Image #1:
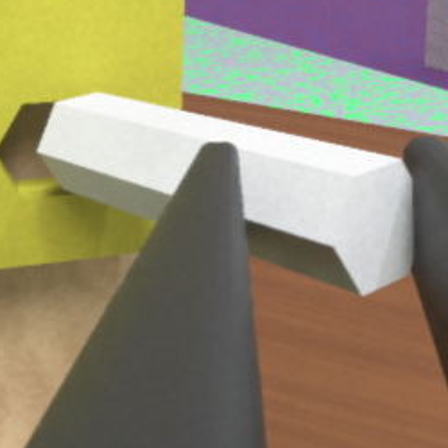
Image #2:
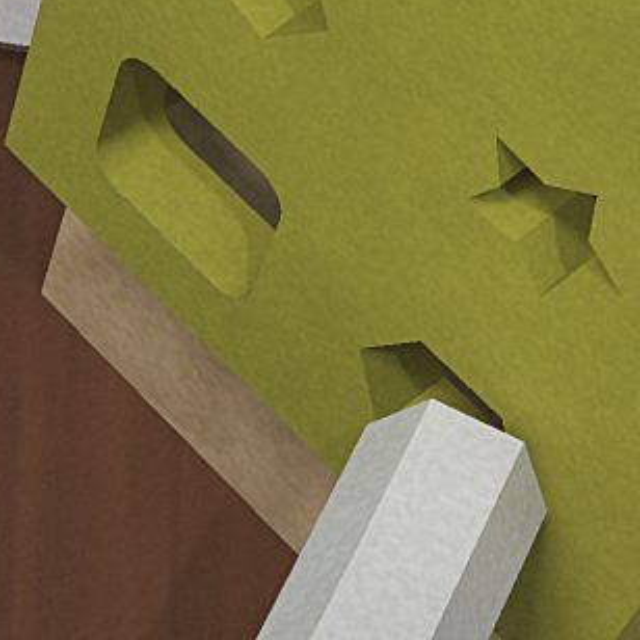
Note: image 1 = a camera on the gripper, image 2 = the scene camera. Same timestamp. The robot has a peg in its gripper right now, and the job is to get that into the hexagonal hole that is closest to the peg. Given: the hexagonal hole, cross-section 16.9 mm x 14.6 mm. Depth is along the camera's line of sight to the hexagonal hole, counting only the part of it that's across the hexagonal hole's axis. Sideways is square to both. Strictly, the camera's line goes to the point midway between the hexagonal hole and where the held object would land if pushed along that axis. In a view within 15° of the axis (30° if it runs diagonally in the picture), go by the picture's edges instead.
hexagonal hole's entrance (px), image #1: (50, 149)
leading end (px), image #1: (80, 140)
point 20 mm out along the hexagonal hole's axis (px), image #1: (77, 198)
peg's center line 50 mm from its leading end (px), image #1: (322, 209)
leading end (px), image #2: (456, 467)
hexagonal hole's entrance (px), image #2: (437, 423)
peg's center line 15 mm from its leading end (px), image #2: (386, 610)
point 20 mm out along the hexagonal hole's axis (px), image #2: (257, 566)
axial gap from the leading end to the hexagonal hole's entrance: 3 mm
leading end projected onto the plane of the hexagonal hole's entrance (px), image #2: (481, 447)
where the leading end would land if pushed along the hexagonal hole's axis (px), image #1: (76, 134)

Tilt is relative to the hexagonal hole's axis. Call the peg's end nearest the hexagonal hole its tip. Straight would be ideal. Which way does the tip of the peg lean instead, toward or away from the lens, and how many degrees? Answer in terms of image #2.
Away from the lens, 11.1°

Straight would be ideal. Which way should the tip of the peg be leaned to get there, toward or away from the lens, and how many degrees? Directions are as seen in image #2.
Toward the lens, 11.1°

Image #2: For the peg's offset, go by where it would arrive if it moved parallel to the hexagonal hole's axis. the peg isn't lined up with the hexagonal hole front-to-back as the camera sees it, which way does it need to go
back, away from the camera

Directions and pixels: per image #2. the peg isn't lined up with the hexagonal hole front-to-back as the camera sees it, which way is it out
forward, toward the camera

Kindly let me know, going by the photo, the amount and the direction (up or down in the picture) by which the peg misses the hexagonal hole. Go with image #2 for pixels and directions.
Down, 3 mm

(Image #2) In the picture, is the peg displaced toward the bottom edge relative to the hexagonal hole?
Yes

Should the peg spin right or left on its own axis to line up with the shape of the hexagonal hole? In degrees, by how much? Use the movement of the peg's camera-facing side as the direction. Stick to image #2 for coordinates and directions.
right, 3.7°

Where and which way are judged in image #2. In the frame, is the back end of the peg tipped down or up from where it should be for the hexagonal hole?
down

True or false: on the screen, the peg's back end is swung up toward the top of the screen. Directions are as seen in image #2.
False
